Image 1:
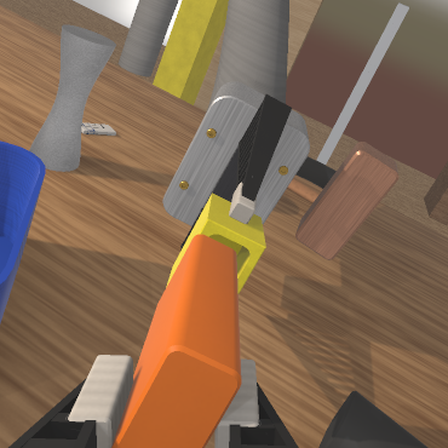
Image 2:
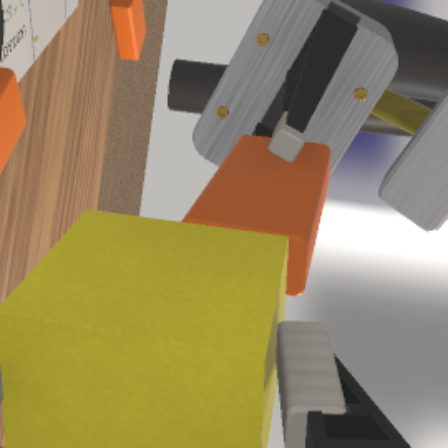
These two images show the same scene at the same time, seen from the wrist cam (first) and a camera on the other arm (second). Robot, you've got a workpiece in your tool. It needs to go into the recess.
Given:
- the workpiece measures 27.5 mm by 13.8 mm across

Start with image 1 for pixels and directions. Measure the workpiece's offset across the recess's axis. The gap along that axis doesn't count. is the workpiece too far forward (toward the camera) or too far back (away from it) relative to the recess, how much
too far forward, 8.7 mm
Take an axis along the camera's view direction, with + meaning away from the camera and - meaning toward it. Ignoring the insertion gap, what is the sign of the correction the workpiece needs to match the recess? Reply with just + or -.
+
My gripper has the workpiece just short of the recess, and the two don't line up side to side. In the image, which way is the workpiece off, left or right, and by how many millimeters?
Left, 4.8 mm
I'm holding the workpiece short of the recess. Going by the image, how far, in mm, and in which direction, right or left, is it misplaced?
4.8 mm, left
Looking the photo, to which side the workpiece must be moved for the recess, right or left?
Right
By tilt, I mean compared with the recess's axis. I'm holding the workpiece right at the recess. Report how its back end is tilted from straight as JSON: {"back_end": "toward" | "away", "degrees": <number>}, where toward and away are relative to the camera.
{"back_end": "toward", "degrees": 4}
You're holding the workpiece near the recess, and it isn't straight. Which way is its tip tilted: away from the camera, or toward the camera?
away
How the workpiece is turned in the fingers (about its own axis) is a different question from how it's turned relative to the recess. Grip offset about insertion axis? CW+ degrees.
+26°
